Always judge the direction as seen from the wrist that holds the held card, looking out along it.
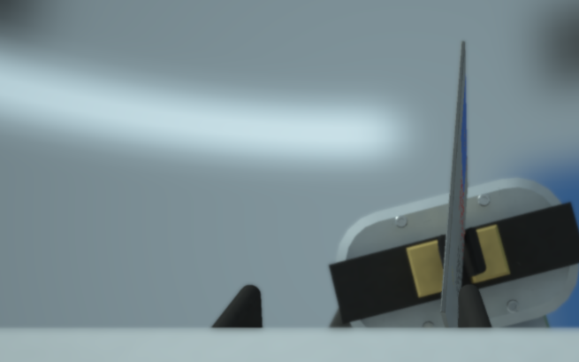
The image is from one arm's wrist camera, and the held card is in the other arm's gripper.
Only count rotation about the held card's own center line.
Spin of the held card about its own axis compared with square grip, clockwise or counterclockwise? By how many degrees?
Counterclockwise, 19°
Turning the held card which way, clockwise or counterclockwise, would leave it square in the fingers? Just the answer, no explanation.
Clockwise
